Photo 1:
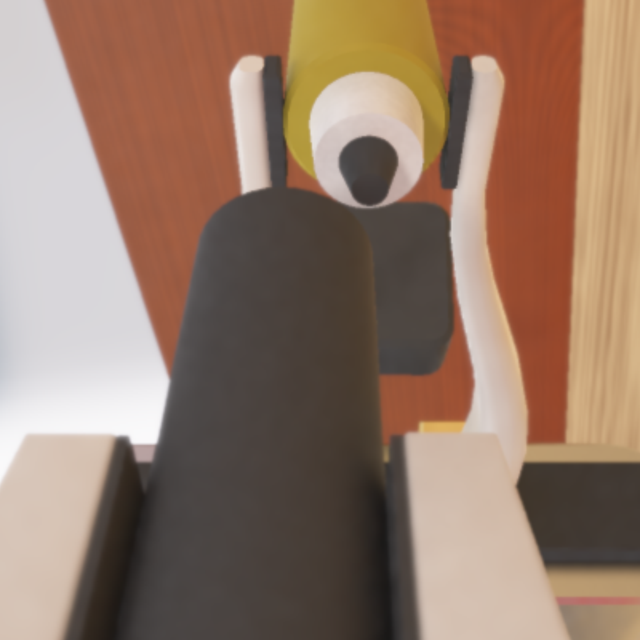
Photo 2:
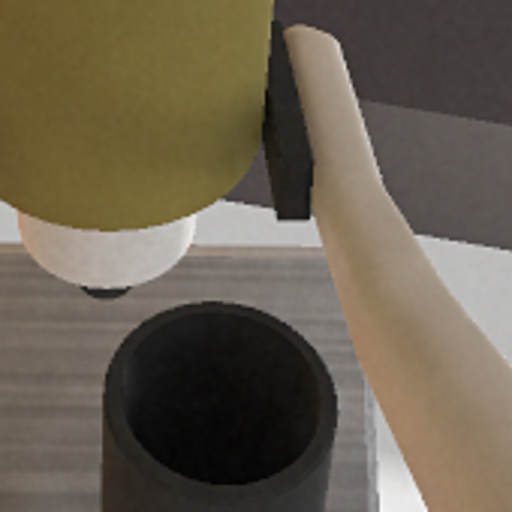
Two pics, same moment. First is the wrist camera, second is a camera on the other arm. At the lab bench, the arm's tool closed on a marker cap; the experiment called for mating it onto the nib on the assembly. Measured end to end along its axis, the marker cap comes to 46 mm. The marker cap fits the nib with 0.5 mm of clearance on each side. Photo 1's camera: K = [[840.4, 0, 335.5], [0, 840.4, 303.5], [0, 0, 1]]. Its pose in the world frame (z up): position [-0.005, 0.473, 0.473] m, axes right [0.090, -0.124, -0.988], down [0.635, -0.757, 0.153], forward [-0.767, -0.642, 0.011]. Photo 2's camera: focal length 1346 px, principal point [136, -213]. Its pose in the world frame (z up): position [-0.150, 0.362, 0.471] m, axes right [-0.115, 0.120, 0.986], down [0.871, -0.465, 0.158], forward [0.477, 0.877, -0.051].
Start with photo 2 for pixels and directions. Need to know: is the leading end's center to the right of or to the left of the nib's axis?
Right
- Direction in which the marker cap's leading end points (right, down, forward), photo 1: [0.00, -0.65, 0.76]
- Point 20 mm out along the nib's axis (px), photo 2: [102, 467]
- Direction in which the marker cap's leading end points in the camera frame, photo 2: [0.03, -0.88, -0.47]
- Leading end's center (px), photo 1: [285, 259]
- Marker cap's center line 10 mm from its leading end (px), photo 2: [213, 484]
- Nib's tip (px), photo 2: [105, 276]
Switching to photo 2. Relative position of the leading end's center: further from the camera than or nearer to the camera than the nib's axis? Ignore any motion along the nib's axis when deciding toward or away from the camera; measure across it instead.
Nearer
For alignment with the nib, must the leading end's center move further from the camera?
Yes
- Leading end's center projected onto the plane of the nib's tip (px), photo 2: [228, 296]
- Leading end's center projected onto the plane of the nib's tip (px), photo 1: [289, 202]
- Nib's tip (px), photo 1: [369, 190]
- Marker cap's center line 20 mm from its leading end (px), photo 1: [273, 419]
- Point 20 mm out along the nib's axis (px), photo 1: [377, 320]
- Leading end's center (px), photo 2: [220, 393]
